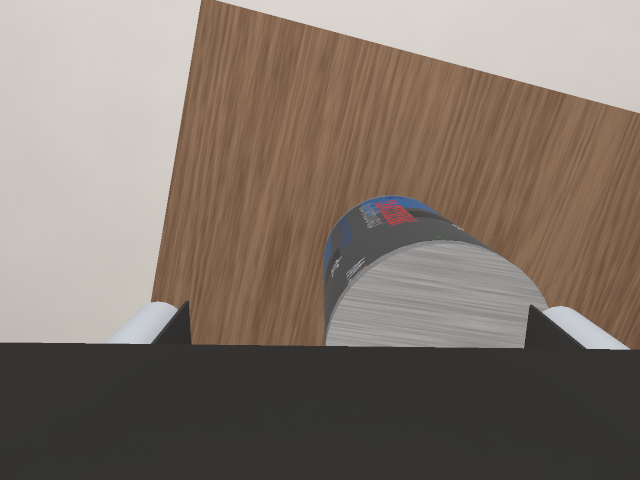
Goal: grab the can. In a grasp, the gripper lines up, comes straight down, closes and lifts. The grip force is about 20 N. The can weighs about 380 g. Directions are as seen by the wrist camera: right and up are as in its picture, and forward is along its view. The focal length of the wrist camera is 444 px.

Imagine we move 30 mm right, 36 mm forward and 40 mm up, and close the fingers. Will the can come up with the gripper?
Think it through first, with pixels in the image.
Open fingertips: (308, 192) and (563, 194)
Their height above the table: 90 mm
Way in: clear.
Between the pads: nothing. They close 4 mm to the side of it.
Answer: No.
